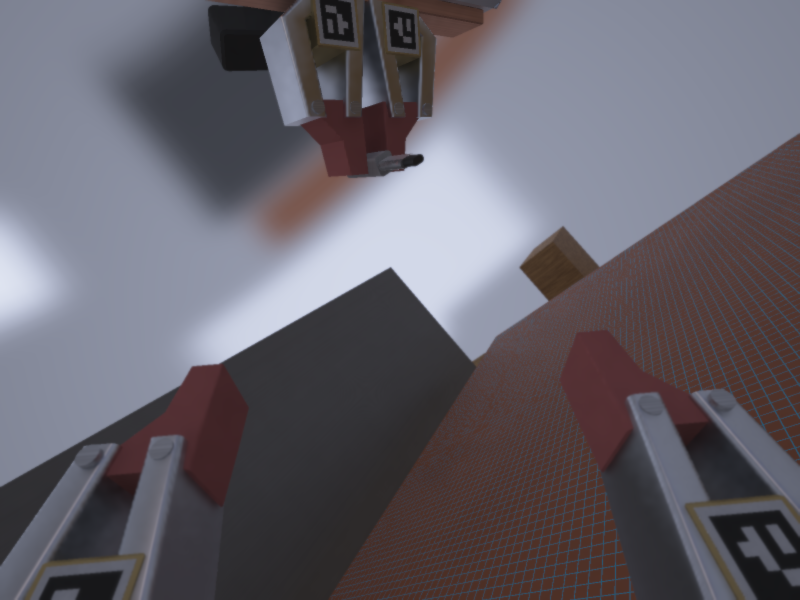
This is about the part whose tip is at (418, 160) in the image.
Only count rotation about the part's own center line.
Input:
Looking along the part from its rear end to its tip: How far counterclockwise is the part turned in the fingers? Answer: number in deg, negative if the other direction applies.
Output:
-23
